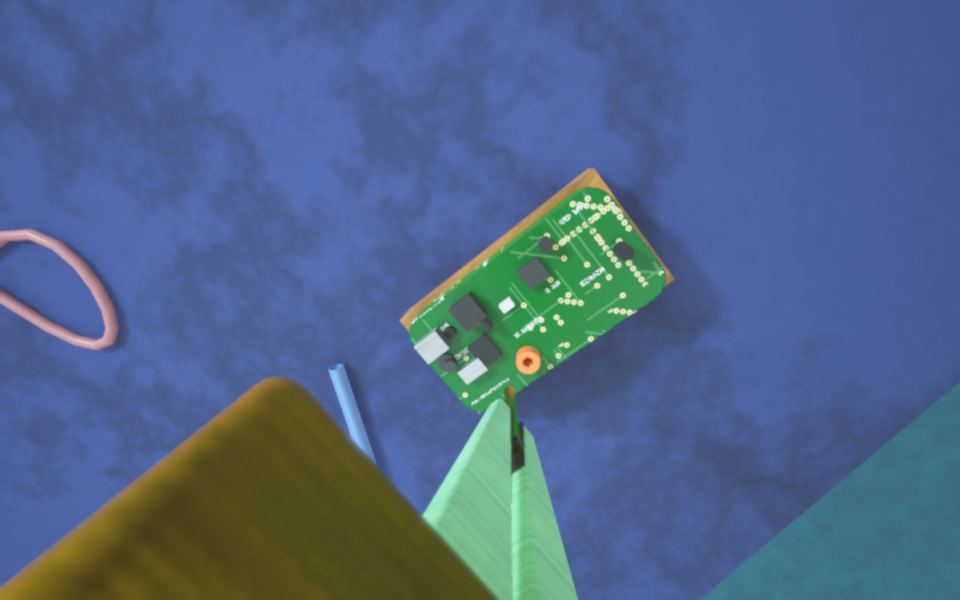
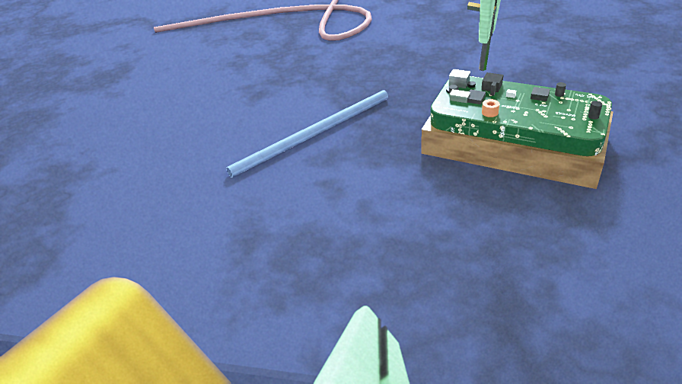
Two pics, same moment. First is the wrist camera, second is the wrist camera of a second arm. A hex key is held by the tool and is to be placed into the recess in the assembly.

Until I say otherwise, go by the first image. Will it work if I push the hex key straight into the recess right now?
Not yet. Swing the hex key's rear end 4° left, pivoting on its leading end. Turn it 3° counterclockwise, as seen from its rear end. Move the hex key 6 mm right and 3 mm toward the camera. Then guide it straight in.
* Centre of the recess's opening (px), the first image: (528, 362)
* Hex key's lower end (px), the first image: (509, 391)
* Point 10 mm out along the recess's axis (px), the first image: (528, 374)
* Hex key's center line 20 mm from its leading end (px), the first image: (512, 422)
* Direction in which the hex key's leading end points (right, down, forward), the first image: [0.02, -0.27, 0.96]
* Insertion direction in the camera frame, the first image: [0.09, -0.26, 0.96]
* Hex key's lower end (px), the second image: (482, 69)
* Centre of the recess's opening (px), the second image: (491, 103)
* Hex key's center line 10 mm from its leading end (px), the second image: (485, 51)
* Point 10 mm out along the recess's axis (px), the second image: (493, 86)
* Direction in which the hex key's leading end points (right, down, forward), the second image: [0.05, 0.72, 0.69]
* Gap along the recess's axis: 18 mm
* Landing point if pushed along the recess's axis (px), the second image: (479, 99)
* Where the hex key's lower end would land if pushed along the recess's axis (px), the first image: (510, 369)
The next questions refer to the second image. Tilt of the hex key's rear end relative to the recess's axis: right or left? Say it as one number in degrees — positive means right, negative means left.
+3
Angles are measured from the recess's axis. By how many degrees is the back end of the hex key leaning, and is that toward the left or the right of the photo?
3°, toward the right.
